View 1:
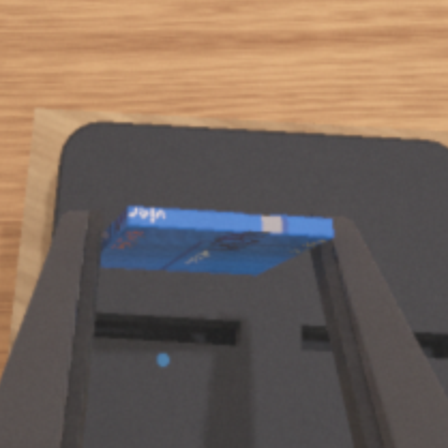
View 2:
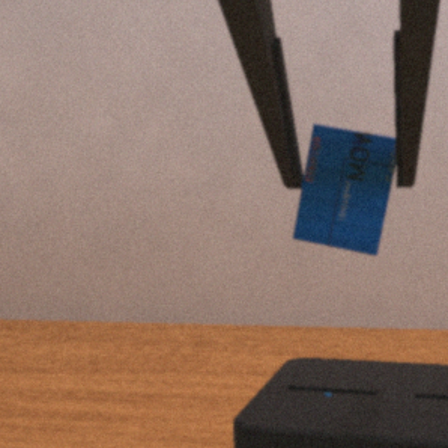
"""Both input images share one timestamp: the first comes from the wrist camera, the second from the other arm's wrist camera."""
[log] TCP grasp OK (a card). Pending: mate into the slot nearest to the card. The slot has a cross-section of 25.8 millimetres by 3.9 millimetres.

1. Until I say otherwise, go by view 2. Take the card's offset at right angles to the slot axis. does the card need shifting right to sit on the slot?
no
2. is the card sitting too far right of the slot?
yes
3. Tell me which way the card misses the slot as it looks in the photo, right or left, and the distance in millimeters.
Right, 1.1 millimeters
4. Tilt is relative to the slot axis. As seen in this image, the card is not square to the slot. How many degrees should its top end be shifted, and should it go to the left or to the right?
11 degrees, to the left
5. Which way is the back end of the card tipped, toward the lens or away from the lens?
Toward the lens
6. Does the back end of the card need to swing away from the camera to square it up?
Yes
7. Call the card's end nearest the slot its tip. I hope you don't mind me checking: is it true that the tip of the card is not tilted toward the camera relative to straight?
Yes
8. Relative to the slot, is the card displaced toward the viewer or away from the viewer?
Away from the viewer
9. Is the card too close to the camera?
No.
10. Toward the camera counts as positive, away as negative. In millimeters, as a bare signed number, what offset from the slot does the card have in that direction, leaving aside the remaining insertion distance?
-4.3
